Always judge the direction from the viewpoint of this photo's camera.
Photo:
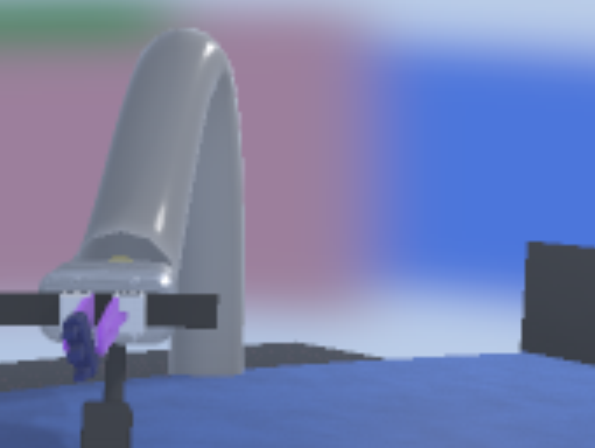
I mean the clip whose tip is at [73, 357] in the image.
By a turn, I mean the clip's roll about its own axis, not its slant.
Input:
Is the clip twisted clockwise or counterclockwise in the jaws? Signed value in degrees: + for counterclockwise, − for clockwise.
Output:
+15
